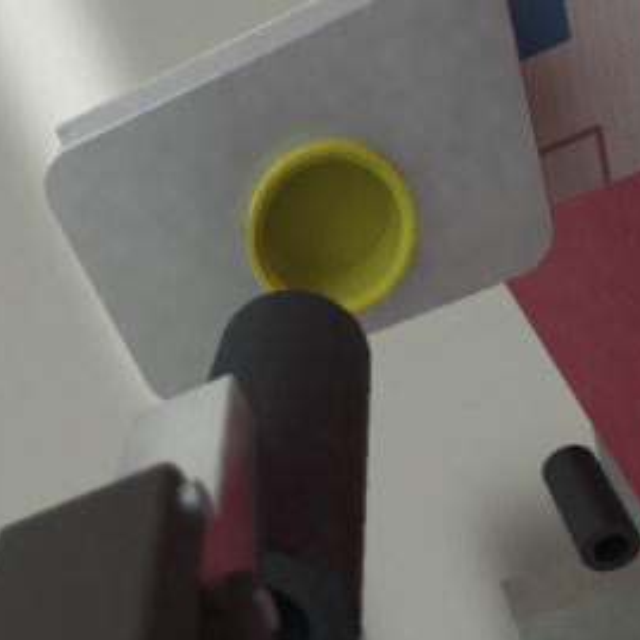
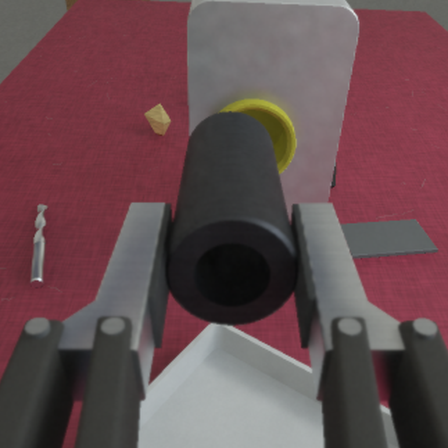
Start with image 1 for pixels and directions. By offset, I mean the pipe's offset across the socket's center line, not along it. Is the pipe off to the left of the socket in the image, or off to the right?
It's off to the left.
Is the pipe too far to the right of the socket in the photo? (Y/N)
N
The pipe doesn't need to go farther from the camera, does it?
No, it doesn't.
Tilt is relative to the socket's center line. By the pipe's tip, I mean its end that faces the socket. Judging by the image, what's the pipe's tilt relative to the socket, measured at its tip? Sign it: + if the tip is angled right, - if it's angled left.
7°
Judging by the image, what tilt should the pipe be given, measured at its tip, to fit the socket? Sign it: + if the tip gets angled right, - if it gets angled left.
-7°
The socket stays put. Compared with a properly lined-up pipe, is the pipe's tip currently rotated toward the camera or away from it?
The tip is rotated 2° toward the camera.
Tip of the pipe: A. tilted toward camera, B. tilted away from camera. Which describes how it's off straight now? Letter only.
A
